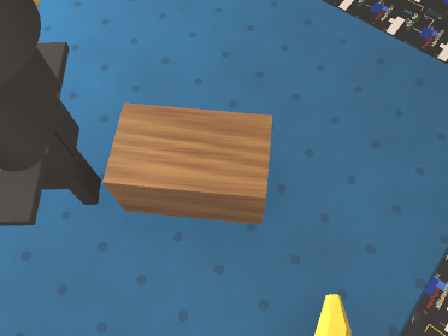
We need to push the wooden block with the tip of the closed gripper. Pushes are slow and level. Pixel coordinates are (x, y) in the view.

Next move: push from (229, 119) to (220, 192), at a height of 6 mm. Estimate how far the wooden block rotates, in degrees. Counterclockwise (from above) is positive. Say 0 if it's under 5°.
-37
